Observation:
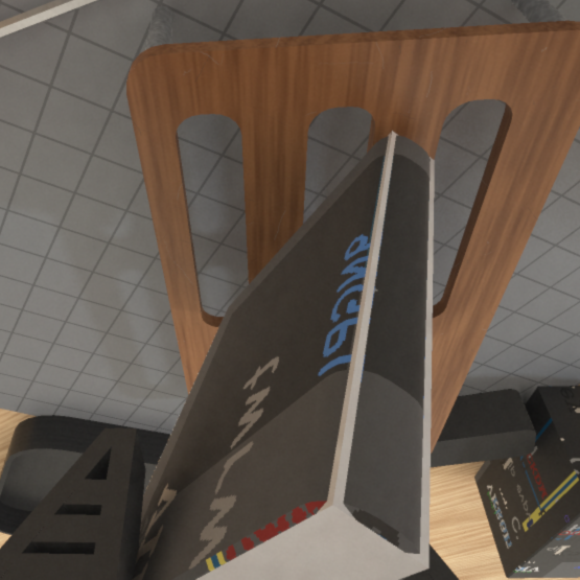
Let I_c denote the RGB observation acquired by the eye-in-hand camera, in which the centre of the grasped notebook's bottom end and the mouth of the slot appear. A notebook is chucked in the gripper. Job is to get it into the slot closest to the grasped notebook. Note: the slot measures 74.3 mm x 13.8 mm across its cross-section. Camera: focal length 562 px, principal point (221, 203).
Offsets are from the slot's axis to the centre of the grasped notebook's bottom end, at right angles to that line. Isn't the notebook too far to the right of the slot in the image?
No

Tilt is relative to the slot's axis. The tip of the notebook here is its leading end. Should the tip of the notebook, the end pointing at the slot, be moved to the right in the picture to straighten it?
No

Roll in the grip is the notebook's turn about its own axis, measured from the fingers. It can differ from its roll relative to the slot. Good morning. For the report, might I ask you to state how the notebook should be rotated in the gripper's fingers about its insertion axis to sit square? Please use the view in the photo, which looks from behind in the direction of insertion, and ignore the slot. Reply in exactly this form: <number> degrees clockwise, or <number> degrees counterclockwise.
29.3 degrees counterclockwise

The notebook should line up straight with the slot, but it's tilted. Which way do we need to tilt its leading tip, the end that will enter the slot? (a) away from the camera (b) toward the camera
b

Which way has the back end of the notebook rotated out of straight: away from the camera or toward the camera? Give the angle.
Toward the camera, 14.2°

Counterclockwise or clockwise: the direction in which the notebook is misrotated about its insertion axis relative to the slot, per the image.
clockwise

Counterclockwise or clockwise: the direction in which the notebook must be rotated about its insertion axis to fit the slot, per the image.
counterclockwise
